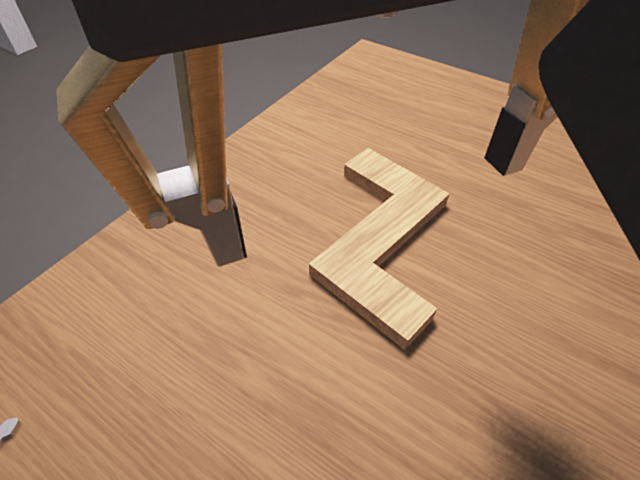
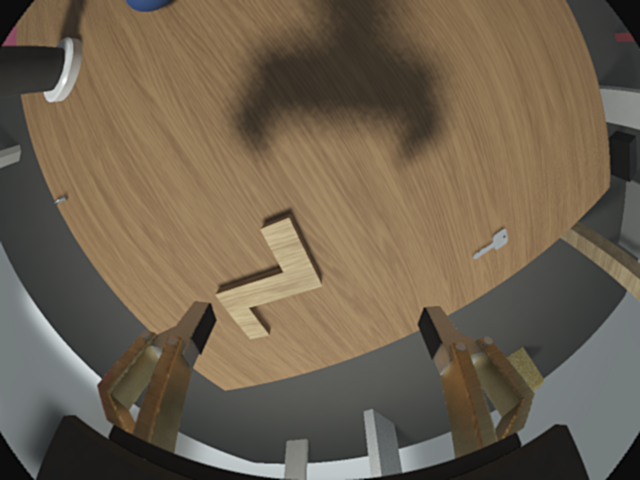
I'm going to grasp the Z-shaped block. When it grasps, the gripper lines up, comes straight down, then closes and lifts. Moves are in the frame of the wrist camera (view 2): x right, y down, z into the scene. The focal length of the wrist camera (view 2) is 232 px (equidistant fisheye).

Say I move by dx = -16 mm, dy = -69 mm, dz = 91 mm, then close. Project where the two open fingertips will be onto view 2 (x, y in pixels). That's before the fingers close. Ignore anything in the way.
[241, 201] and [358, 203]

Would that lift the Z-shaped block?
No.

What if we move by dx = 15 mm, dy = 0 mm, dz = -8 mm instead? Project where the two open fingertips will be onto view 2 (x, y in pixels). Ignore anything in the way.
[235, 319] and [453, 317]

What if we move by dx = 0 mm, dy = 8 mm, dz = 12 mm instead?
[224, 320] and [410, 323]

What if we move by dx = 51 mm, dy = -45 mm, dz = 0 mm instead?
[318, 218] and [499, 226]

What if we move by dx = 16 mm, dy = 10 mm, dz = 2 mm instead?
[247, 331] and [443, 329]
